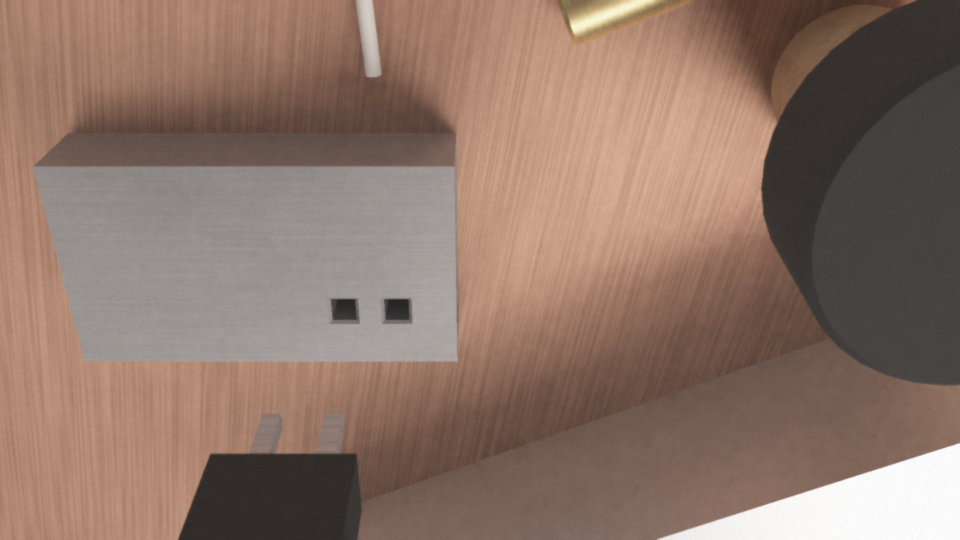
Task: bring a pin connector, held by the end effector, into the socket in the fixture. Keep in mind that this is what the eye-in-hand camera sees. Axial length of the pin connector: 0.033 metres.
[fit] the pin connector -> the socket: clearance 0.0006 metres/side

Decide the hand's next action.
Move the pin connector 6 mm right and 3 mm to the near side. Then guide it straight in.

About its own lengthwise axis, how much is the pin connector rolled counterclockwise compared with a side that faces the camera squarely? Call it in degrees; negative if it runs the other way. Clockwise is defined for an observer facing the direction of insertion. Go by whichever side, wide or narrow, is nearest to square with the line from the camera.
17

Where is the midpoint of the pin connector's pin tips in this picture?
[303, 420]

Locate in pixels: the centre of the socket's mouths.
[370, 311]

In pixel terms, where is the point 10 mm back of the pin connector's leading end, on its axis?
[289, 474]

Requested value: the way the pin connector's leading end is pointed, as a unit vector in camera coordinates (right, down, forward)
[0.00, -0.50, 0.87]

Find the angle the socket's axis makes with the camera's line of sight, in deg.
33

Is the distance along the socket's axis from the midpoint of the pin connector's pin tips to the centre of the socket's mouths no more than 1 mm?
no

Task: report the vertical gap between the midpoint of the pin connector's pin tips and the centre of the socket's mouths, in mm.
24

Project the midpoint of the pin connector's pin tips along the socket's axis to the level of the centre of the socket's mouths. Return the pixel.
[329, 320]

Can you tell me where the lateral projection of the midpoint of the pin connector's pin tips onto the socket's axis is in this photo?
[351, 410]
